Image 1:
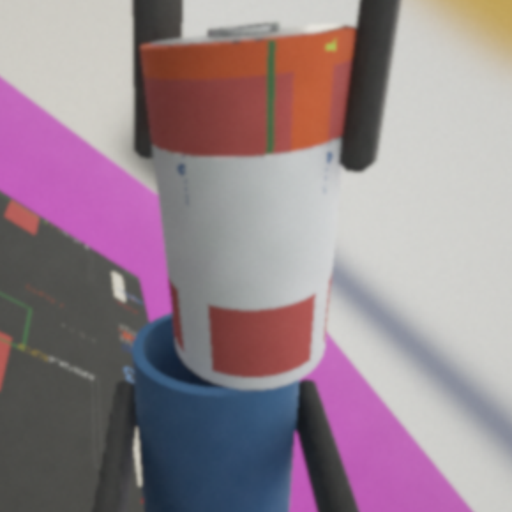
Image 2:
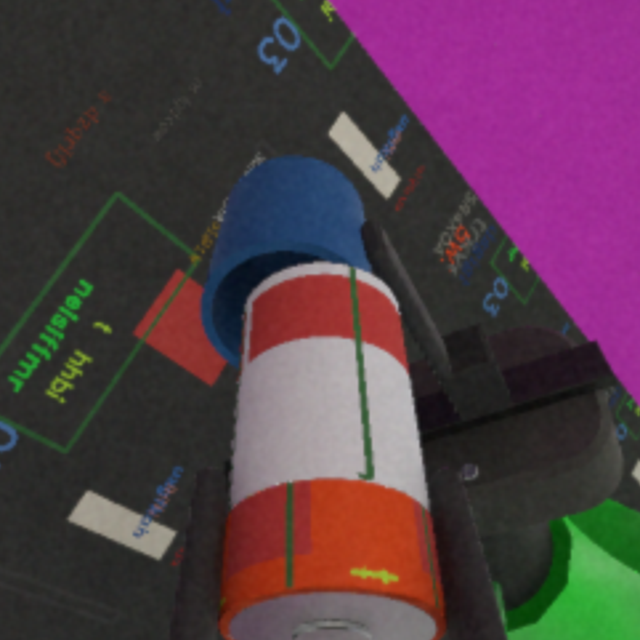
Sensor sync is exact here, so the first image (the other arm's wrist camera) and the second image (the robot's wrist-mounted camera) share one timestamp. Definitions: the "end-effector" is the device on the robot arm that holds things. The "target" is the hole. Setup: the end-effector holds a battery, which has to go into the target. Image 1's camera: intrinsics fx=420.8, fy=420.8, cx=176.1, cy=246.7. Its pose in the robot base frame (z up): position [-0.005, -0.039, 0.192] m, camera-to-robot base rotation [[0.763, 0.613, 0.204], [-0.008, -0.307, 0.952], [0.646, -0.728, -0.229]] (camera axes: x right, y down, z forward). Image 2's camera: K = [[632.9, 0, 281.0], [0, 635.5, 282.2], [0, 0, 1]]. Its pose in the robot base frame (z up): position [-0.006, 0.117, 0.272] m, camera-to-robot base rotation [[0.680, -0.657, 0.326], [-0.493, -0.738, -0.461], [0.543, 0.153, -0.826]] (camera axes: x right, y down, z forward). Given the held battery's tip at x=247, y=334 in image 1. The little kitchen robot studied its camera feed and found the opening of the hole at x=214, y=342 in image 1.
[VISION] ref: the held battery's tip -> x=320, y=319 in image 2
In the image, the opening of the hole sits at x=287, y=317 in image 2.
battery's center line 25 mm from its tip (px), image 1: x=246, y=236
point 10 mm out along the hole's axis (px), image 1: x=214, y=303
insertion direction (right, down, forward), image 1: [0.03, 0.95, 0.31]
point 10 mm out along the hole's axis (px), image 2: x=285, y=346
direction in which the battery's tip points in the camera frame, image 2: [0.02, -0.70, 0.72]
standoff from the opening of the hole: 2.9 mm
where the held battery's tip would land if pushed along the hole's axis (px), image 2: x=320, y=310
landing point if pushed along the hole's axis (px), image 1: x=247, y=346

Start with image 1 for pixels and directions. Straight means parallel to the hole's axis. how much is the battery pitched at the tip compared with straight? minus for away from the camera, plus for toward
-10.5°

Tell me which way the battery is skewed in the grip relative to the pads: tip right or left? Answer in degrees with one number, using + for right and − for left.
0.2

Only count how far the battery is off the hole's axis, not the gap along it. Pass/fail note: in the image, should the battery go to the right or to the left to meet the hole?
To the left

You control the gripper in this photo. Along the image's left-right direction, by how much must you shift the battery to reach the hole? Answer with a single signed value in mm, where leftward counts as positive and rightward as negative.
+7.4 mm

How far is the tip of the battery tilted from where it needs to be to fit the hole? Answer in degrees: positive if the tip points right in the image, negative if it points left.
+2.2°

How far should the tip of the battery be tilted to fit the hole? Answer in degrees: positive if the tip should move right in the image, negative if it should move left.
-2.2°

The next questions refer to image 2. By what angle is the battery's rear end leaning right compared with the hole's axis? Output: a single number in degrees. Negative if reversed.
1.9

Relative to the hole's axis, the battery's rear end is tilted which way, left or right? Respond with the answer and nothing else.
right
